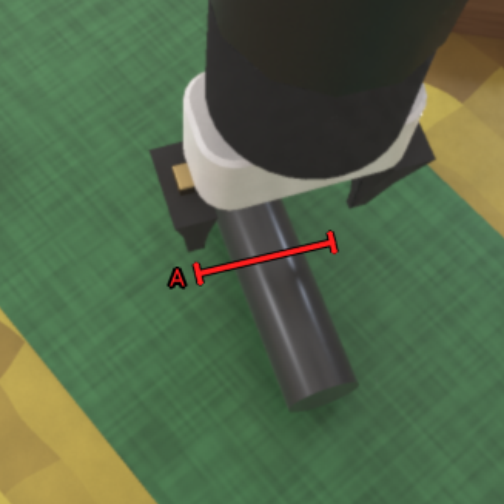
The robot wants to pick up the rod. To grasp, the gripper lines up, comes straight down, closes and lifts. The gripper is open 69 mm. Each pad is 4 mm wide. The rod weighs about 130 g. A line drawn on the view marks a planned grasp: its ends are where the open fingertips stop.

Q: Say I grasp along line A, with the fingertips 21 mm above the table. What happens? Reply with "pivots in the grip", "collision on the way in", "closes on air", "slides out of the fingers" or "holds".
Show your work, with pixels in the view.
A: Open fingertips: [198, 273] and [332, 242]
Way in: clear.
The fingers overlap it by 14 mm from their tips.
Width at the pads: 34 mm
Once gripped, the pads press on it about 15° from head-on.
Weight: about 130 g
Center of mass: [268, 259], 0 mm horizontally from the middle of where it's gripped
The pads can hold that.
Answer: holds
